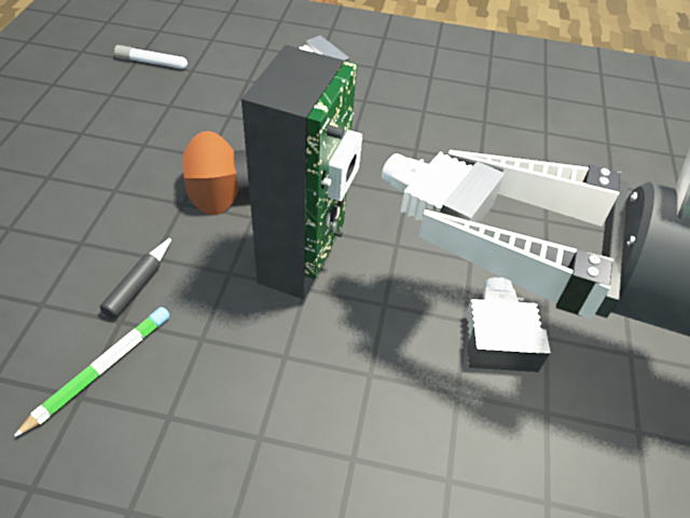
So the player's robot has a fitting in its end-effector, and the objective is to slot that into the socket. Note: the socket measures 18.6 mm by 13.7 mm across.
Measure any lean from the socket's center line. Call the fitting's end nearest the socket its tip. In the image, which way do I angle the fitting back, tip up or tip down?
Tip down
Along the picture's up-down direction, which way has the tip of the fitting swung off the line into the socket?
Upward
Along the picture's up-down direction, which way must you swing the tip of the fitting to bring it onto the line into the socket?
Downward
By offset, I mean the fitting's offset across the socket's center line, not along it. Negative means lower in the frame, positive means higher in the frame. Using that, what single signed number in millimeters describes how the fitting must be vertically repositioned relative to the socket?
-6.6 mm
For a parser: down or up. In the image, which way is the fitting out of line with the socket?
up
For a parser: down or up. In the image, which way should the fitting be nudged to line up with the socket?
down
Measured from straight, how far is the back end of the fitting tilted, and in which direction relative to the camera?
10°, toward the camera
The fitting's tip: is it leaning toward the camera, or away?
away
